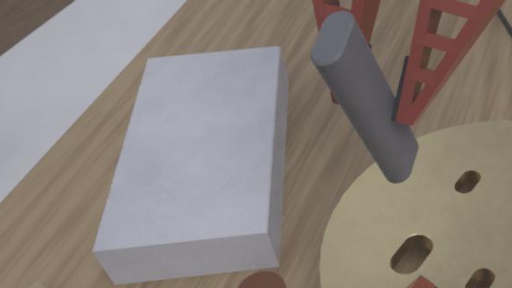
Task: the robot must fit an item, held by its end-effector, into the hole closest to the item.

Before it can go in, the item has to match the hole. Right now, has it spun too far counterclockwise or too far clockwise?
counterclockwise
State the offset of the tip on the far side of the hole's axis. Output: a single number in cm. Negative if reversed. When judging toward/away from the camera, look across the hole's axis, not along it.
+0.13
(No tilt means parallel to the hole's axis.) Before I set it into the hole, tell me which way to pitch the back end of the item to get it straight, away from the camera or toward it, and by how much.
Away from the camera by 12°
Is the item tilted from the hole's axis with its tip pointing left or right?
right
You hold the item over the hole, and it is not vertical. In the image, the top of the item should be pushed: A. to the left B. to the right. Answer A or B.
B
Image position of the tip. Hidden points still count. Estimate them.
(402, 161)
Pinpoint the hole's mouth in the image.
(411, 253)
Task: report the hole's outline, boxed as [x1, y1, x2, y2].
[389, 234, 433, 273]
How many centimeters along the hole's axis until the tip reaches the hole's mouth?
4.11 cm
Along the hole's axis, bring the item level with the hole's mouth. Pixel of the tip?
(412, 250)
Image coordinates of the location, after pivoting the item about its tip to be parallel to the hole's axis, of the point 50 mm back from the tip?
(386, 5)
